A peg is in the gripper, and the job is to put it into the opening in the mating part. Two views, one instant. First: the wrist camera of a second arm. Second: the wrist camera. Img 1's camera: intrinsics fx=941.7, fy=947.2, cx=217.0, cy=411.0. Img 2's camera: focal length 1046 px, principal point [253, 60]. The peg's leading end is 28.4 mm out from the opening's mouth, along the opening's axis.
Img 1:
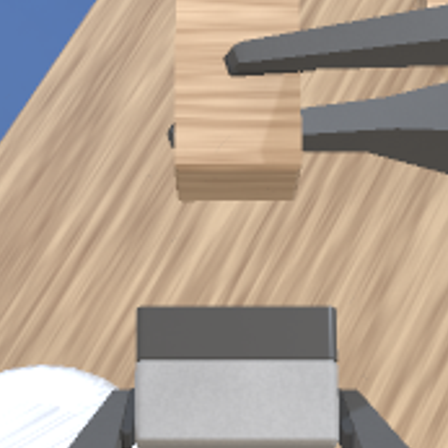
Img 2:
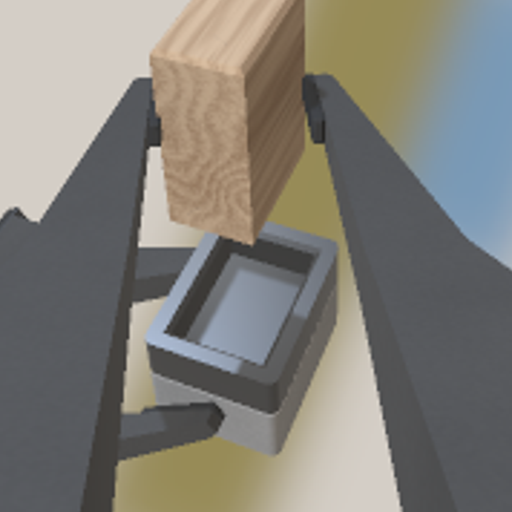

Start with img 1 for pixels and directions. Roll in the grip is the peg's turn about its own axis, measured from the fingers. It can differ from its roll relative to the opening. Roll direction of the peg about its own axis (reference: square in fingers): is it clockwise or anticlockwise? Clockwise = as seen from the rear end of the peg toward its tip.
Clockwise
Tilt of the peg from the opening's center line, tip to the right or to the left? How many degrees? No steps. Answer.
0.0 deg
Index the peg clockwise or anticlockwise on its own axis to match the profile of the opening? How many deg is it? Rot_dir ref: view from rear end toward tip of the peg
0.0 deg
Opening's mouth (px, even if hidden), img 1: [235, 328]
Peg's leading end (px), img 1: [237, 186]
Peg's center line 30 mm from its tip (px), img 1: [236, 46]
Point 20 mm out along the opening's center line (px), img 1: [234, 226]
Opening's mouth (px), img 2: [245, 289]
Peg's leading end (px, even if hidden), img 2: [240, 187]
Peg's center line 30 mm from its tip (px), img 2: [231, 49]
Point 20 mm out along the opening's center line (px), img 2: [240, 217]
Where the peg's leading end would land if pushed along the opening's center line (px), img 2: [246, 292]
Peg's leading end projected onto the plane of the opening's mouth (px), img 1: [237, 328]
